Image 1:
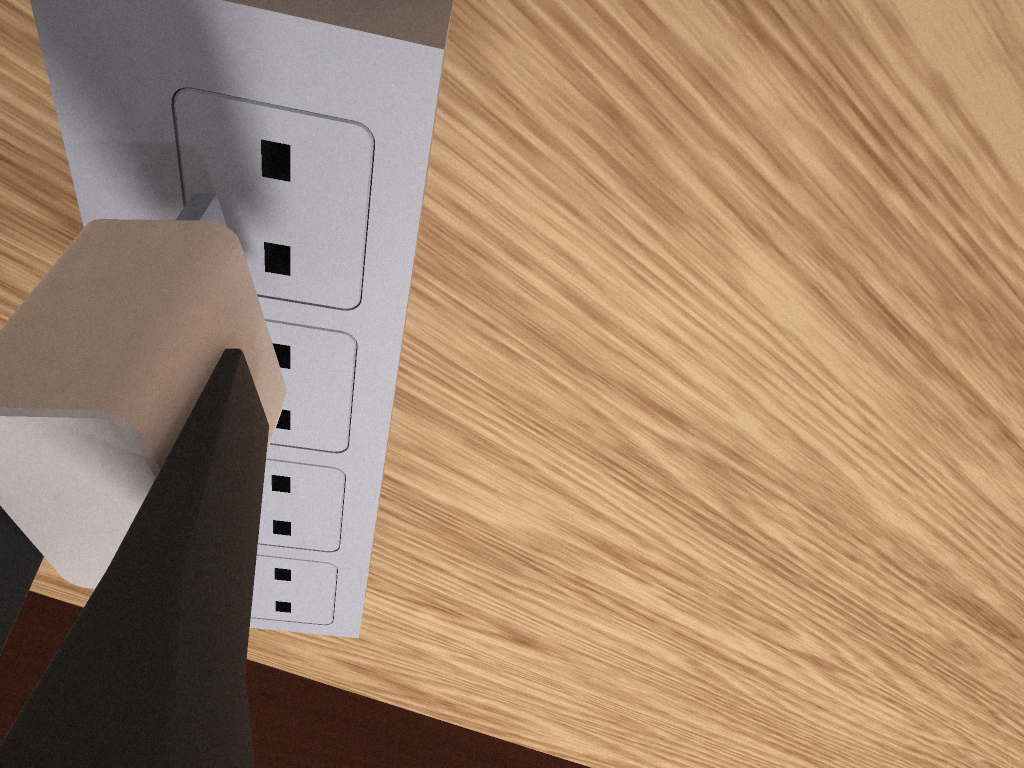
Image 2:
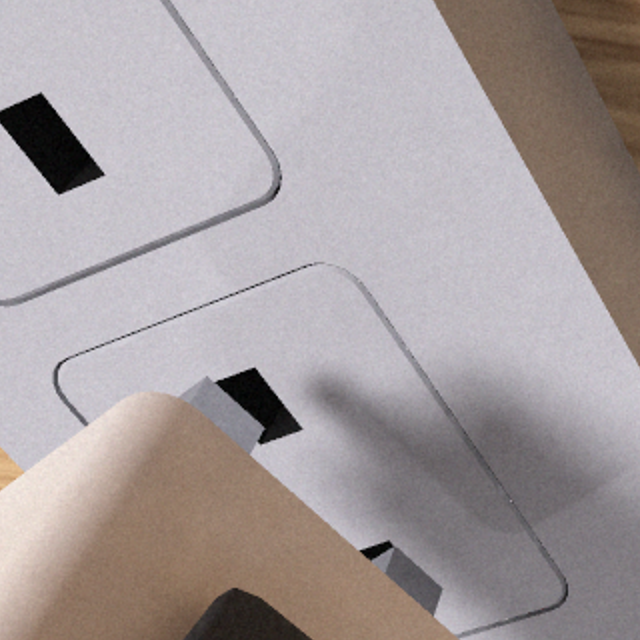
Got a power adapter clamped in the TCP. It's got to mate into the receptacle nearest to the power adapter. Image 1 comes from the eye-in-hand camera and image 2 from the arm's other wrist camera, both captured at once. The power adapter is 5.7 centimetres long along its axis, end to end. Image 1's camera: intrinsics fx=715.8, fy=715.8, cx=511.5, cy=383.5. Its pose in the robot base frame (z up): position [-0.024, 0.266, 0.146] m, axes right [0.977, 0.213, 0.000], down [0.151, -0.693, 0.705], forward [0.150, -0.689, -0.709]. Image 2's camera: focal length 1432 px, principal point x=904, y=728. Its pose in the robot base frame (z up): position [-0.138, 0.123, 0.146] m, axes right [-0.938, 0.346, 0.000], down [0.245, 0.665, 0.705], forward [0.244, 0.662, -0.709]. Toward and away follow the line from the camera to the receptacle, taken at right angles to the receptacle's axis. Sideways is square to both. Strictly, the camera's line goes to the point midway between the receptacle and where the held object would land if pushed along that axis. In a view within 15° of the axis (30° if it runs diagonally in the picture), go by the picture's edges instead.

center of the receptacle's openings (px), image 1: x=276, y=212
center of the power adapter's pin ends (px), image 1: x=228, y=260
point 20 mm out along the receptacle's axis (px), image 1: x=249, y=274
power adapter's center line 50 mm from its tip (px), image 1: x=115, y=473
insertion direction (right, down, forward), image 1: [0.00, -0.71, 0.71]
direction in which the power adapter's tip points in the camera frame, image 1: [0.03, -0.71, 0.71]
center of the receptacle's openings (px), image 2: x=326, y=494
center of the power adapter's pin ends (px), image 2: x=318, y=495
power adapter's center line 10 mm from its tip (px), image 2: x=288, y=560
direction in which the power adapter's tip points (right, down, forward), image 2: [-0.03, -0.69, 0.72]
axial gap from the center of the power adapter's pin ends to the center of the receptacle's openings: 10.3 mm
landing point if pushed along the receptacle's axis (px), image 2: x=348, y=434
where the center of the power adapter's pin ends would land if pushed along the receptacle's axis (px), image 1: x=243, y=229
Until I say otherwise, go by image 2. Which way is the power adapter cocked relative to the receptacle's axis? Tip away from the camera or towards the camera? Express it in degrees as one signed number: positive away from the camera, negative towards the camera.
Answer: 2
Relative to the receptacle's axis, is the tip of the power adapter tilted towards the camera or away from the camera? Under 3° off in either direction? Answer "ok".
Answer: ok
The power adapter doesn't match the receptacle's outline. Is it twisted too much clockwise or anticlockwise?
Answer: anticlockwise
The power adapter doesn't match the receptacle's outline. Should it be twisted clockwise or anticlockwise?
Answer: clockwise
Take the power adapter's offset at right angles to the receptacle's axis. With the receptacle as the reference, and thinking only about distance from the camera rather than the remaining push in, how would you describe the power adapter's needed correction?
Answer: Further from the camera
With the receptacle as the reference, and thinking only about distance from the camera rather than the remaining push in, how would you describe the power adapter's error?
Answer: Closer to the camera than the target
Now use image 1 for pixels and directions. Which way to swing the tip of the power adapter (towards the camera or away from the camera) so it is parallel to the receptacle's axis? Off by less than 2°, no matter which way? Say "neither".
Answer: neither
